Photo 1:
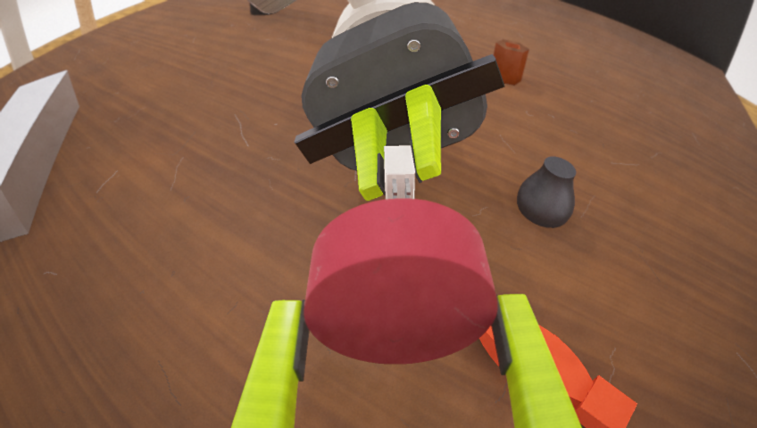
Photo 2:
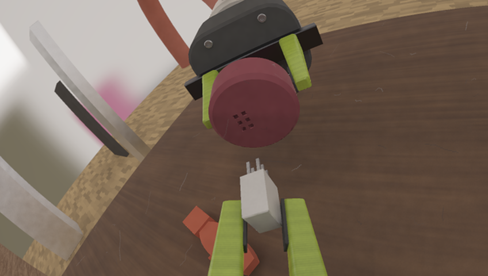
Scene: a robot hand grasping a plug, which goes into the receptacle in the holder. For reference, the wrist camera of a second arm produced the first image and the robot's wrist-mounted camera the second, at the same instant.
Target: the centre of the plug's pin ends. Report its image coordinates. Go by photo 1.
[401, 204]
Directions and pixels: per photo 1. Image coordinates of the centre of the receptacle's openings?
[420, 259]
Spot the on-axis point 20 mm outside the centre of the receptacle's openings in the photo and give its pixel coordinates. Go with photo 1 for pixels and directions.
[414, 201]
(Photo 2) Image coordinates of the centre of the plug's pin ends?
[257, 167]
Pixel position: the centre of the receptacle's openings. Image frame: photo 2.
[243, 121]
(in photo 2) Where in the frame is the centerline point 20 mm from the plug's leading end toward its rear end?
[263, 218]
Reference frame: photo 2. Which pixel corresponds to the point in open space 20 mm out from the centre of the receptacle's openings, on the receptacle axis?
[244, 156]
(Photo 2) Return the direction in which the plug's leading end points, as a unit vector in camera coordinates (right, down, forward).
[-0.05, -0.66, 0.75]
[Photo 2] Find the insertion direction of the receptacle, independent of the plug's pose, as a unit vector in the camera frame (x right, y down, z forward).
[-0.02, -0.65, 0.76]
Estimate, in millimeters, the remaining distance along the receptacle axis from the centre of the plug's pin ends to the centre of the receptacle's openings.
23.2 mm
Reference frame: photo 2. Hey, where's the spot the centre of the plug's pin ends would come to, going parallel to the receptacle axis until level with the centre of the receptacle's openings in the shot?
[254, 125]
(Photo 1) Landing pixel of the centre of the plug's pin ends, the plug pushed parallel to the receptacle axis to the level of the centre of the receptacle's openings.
[406, 270]
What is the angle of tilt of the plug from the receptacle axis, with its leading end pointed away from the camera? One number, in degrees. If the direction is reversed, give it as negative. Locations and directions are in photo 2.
-1.3
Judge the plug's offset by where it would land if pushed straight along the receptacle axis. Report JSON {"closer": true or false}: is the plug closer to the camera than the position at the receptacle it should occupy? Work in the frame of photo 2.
{"closer": false}
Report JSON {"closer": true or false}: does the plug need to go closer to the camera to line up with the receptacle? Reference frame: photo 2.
{"closer": true}
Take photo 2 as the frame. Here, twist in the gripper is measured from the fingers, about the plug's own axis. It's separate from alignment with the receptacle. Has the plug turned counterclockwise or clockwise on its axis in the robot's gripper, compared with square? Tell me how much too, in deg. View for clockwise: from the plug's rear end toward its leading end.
Counterclockwise, 24.7°
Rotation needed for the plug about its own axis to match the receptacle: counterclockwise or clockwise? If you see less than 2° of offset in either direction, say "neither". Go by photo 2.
neither
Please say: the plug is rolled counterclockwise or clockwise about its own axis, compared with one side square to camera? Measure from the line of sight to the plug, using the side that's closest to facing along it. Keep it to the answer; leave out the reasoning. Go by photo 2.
Counterclockwise
